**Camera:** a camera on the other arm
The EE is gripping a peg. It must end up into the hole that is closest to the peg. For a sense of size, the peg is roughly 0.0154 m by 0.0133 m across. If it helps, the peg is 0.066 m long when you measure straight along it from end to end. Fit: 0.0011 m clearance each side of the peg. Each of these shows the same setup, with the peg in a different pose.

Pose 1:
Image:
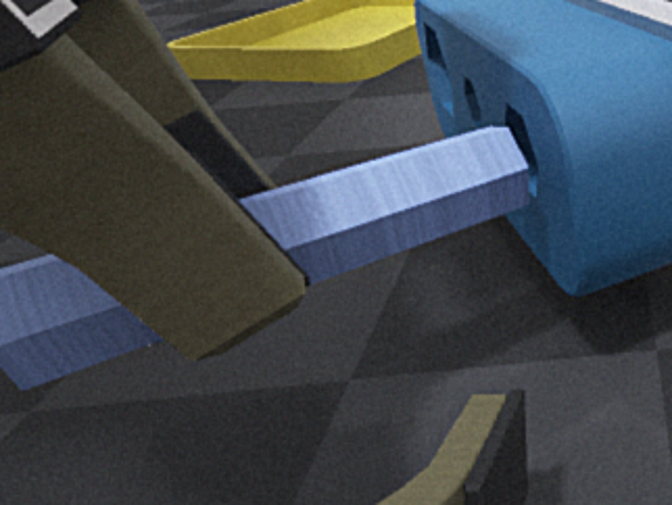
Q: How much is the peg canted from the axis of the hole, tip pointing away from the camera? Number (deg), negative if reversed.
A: +7

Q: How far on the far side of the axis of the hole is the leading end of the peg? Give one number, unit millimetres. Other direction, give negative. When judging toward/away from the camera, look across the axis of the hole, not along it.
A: -4.7

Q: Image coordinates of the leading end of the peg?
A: (509, 164)

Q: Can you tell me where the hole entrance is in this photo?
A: (520, 150)

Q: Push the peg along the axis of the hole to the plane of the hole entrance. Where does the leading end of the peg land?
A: (530, 159)

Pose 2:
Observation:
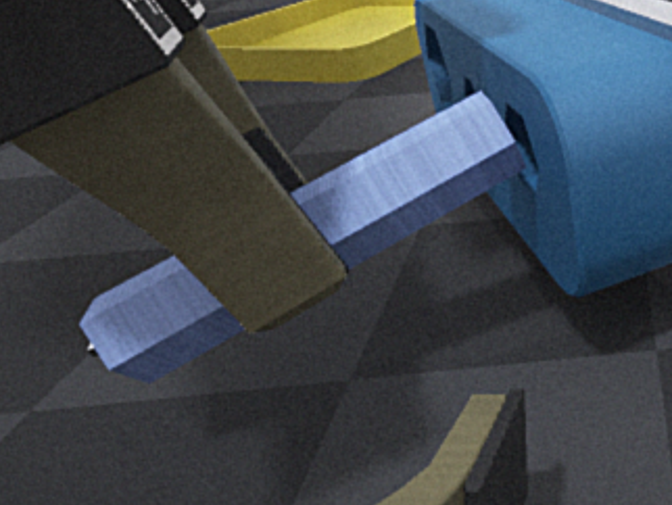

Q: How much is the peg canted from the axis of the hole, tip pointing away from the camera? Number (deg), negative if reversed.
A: -10

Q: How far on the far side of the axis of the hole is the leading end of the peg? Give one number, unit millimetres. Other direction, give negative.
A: -1.9

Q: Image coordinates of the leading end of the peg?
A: (503, 129)

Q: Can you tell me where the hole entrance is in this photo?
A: (520, 150)

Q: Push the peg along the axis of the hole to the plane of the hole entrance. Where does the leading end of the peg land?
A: (517, 126)

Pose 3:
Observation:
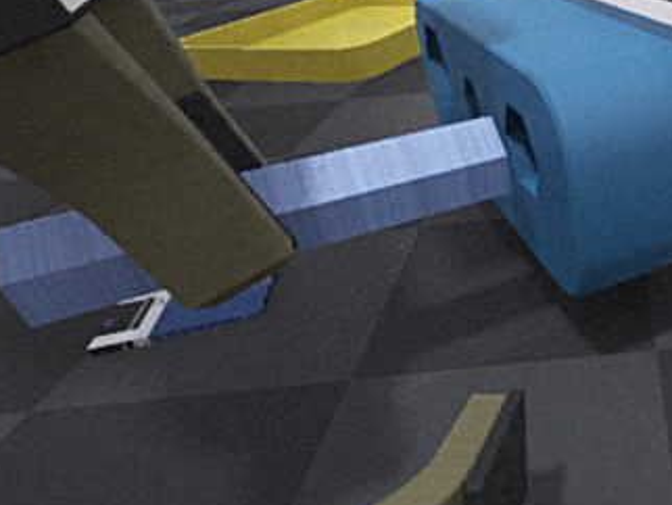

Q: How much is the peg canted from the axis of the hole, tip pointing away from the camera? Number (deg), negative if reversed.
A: 0

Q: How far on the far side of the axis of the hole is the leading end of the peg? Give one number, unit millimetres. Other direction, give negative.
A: +0.7

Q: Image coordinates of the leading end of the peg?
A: (495, 154)

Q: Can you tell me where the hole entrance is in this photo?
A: (520, 150)

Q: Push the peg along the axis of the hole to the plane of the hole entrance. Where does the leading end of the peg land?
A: (519, 148)

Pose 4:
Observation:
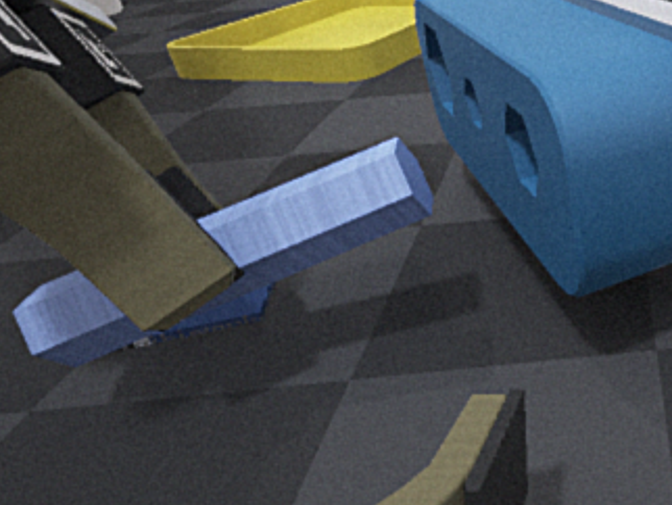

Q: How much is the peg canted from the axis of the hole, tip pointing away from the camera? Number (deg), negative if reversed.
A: -19

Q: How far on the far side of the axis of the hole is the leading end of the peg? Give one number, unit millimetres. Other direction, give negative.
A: +9.6

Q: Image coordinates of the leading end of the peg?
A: (414, 176)

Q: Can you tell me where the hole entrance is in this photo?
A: (520, 150)

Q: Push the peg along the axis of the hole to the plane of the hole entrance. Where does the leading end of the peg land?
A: (508, 152)

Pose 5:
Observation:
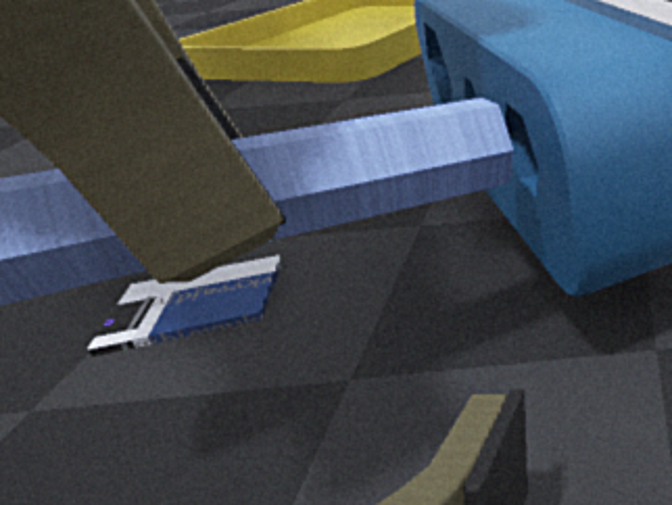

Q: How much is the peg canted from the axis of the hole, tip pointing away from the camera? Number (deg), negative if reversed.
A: +5

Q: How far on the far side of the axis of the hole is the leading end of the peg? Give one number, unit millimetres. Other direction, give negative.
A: -4.3

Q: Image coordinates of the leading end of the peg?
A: (495, 140)

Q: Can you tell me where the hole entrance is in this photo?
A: (520, 150)

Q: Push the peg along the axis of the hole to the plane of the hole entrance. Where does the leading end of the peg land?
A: (522, 133)

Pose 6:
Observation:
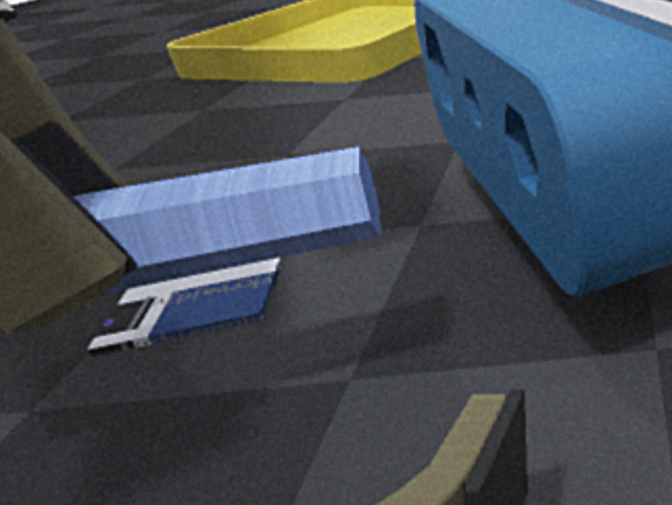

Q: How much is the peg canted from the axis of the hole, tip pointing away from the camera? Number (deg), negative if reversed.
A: -10

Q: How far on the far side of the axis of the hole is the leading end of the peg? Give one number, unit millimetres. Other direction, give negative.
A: +3.4

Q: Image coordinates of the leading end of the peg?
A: (370, 192)

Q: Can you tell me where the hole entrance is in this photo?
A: (520, 150)

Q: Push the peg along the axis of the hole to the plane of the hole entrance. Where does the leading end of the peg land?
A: (517, 154)

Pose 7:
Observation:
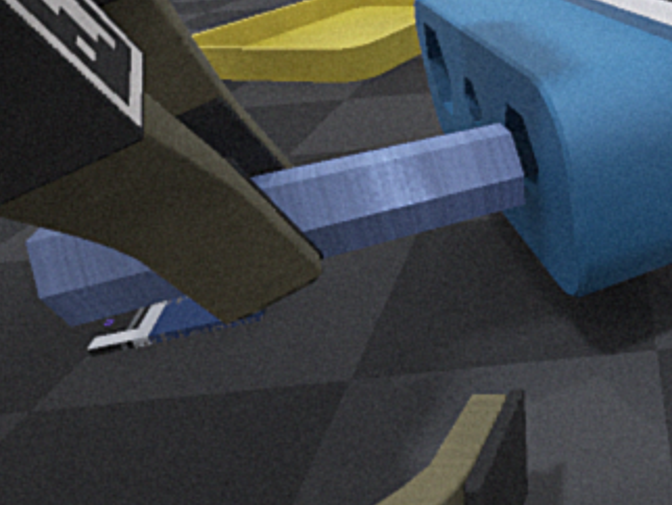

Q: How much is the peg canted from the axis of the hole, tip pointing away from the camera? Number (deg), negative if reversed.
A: -2

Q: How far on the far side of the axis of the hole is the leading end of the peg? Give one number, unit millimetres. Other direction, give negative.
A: +1.2

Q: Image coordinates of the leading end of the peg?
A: (511, 163)

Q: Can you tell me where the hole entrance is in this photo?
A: (520, 150)

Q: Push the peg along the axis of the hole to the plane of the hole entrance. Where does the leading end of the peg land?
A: (522, 160)
